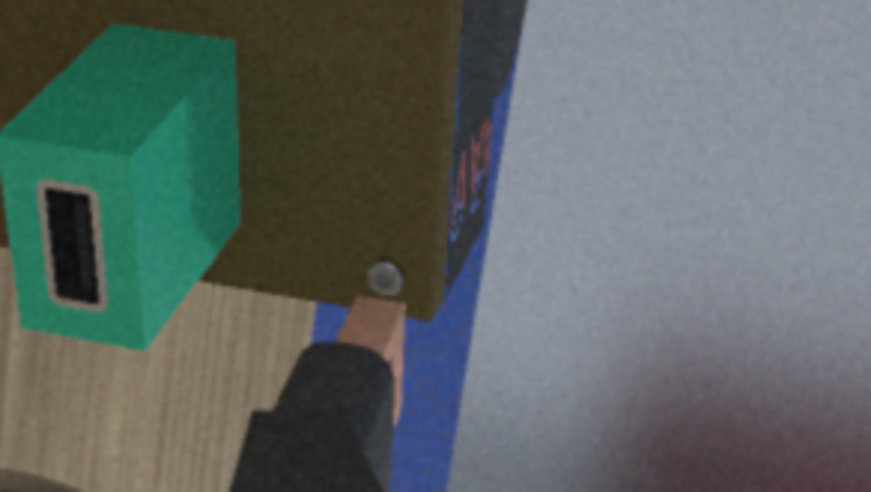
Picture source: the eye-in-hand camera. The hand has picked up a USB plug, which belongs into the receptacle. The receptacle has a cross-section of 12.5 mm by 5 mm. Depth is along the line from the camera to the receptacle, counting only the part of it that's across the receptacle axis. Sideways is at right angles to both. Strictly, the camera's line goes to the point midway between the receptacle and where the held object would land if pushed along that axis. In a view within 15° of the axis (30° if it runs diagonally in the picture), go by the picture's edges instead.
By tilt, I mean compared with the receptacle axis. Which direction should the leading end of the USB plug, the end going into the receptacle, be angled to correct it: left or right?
right
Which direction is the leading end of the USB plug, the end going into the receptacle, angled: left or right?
left
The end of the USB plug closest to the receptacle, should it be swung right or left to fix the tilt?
It should be swung right.
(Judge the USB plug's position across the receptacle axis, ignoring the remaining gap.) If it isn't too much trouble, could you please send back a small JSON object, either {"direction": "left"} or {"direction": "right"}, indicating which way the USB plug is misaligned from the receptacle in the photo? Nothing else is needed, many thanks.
{"direction": "right"}
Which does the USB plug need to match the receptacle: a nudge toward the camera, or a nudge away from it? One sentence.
It needs a nudge away from the camera.
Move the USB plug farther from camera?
Yes
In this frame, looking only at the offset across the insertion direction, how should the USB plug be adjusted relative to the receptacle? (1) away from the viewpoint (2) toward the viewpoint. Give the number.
1
